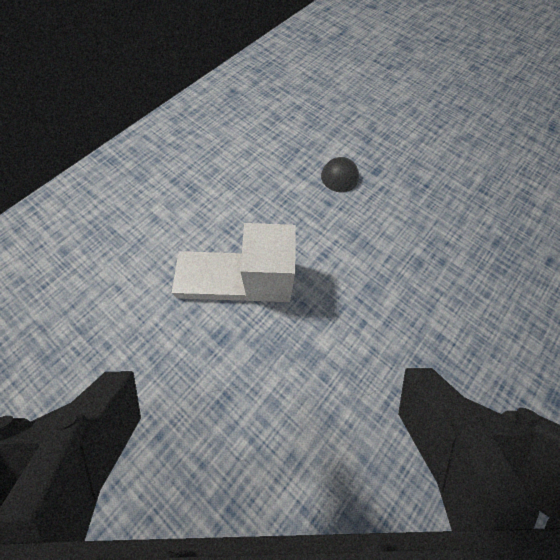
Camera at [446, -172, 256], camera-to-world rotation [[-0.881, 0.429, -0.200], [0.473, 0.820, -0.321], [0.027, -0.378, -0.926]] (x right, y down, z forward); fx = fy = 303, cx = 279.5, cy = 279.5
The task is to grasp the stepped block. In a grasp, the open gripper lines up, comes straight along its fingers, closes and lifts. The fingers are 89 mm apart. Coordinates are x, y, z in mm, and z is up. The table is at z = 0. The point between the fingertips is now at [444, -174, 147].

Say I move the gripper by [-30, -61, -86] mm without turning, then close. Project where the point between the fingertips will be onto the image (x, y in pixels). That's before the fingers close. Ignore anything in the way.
[269, 292]

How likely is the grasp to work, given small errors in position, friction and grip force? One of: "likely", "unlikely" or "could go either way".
unlikely

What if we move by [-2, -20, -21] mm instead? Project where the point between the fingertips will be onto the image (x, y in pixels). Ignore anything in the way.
[254, 349]

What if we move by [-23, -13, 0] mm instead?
[310, 329]
